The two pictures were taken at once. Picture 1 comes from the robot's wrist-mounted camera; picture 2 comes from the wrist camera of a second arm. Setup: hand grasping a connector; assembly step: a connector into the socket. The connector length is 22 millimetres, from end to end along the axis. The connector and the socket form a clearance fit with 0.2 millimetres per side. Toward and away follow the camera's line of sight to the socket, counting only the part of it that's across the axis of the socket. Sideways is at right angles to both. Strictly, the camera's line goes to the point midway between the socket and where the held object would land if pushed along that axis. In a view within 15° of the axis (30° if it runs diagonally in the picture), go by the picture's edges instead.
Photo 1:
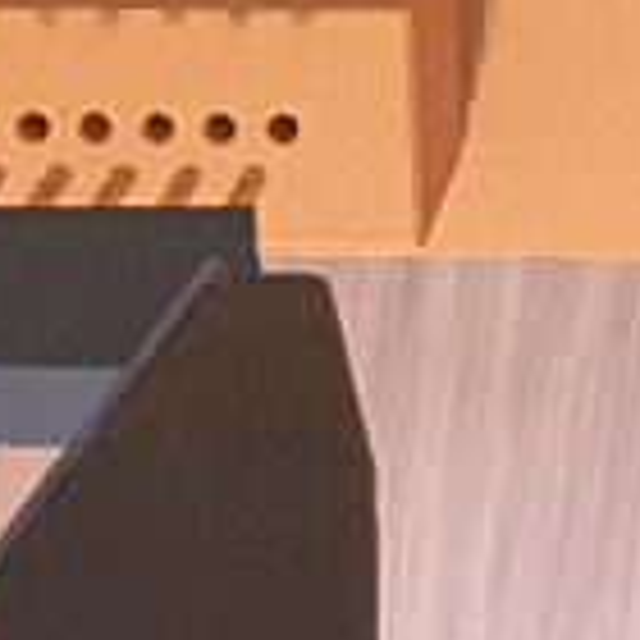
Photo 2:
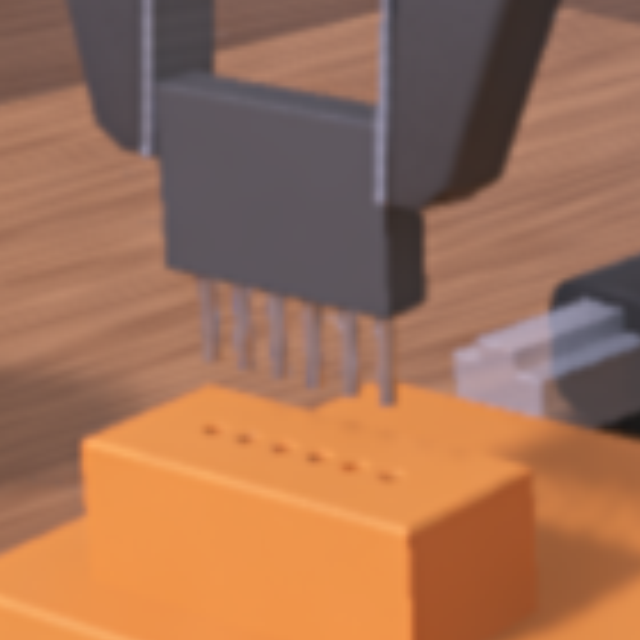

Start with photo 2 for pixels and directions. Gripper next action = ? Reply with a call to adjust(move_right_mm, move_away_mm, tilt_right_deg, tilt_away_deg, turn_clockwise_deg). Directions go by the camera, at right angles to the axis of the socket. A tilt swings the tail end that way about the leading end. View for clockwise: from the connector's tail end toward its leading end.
adjust(0.0, 0.0, 0, 0, 0)
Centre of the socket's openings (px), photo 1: (126, 127)
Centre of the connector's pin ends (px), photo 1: (92, 174)
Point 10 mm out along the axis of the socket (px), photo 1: (64, 213)
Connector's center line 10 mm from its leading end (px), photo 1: (26, 267)
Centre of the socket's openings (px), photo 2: (301, 451)
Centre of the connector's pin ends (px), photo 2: (298, 381)
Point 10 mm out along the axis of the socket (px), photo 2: (295, 327)
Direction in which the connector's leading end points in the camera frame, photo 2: [0.06, 0.96, 0.28]
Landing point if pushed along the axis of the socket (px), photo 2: (302, 451)
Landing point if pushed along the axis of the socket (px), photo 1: (126, 127)
